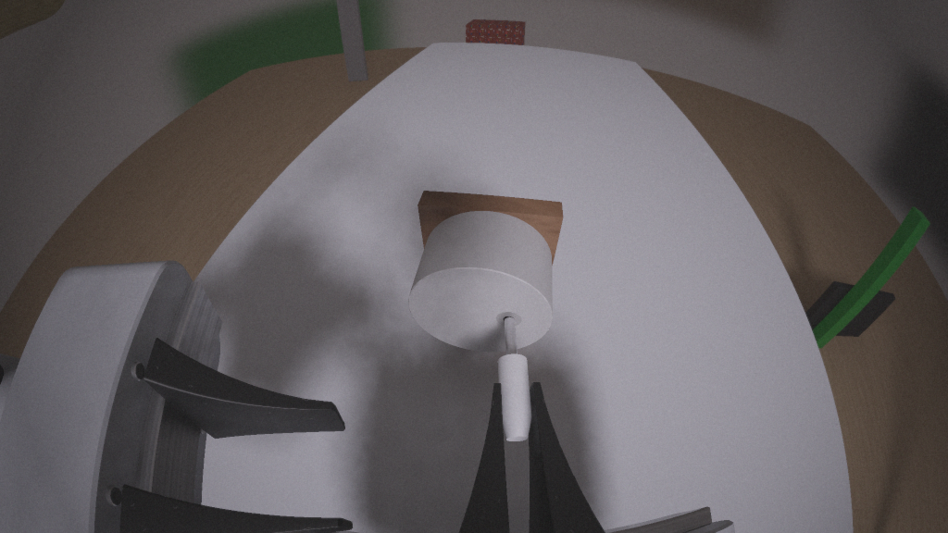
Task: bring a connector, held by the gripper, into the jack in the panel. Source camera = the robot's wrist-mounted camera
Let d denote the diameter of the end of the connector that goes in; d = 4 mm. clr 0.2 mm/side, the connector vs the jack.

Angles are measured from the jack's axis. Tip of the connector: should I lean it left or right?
Right.

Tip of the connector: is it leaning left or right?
Left.

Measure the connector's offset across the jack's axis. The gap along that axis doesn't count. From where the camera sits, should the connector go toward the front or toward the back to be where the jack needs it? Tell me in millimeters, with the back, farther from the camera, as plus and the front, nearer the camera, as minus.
+4 mm
